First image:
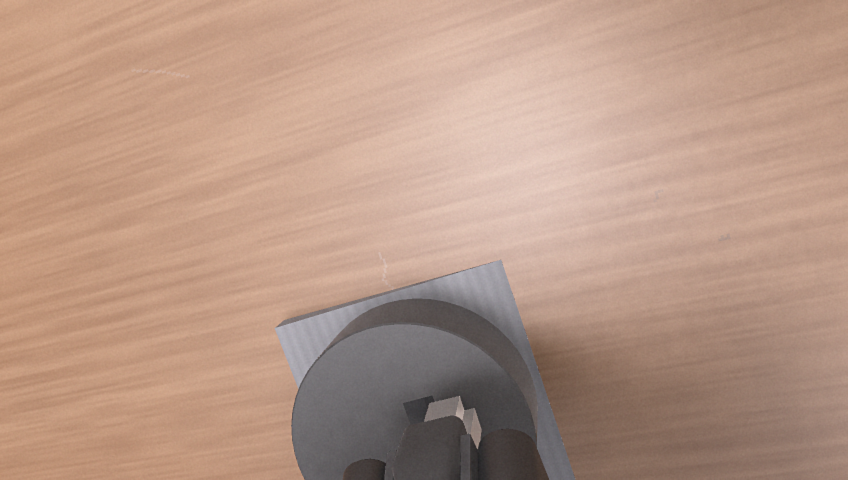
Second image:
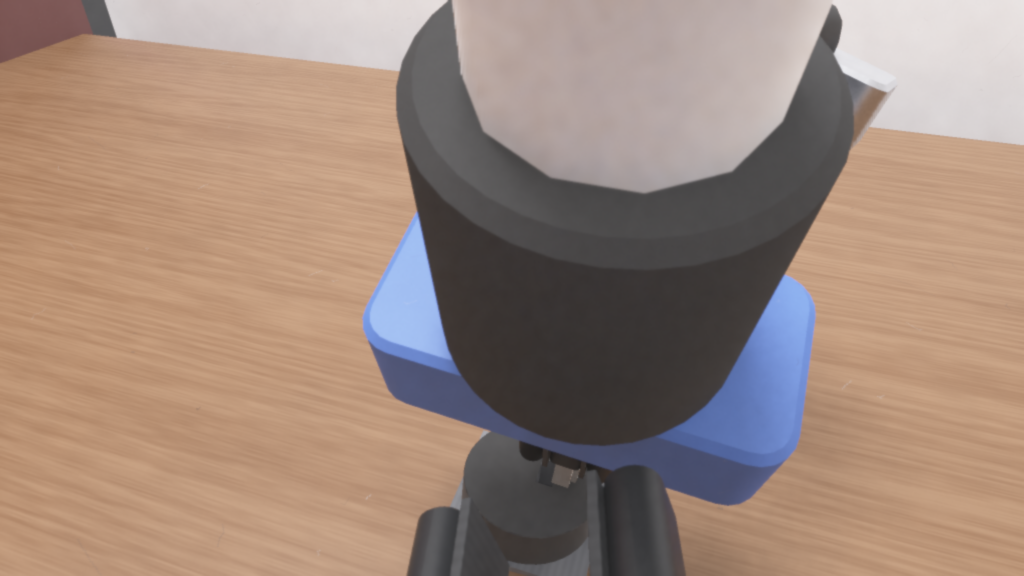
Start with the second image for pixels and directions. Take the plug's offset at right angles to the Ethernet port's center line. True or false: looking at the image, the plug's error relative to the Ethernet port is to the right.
True
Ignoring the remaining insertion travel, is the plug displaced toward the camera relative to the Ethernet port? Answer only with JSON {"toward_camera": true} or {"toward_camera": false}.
{"toward_camera": true}
